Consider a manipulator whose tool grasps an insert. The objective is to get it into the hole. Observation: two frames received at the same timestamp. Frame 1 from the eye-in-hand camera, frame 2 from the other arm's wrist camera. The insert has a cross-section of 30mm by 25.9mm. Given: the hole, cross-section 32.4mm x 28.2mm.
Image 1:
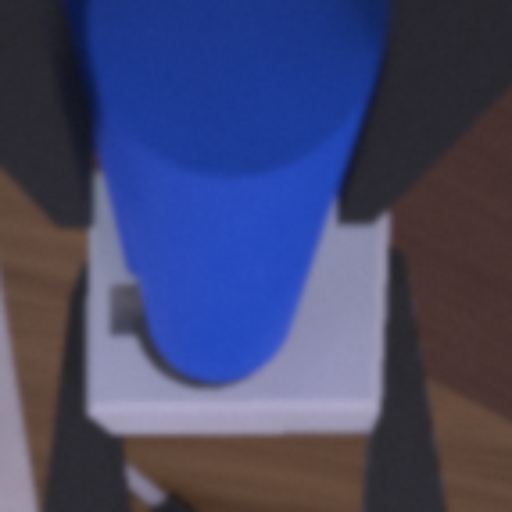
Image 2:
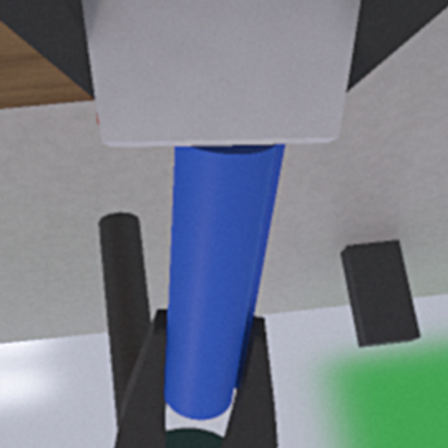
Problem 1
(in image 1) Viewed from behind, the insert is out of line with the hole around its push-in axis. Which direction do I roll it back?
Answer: Counterclockwise

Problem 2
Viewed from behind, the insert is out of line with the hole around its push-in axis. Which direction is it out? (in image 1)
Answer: Clockwise

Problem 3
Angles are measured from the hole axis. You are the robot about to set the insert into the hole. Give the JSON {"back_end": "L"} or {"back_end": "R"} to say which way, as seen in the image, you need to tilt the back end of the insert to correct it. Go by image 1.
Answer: {"back_end": "L"}

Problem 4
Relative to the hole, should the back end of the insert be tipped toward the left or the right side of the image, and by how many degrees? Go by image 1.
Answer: Toward the left side, 5 degrees

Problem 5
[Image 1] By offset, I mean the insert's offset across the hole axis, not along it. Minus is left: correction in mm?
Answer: -2.1 mm

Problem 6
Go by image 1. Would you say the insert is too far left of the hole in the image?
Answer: No
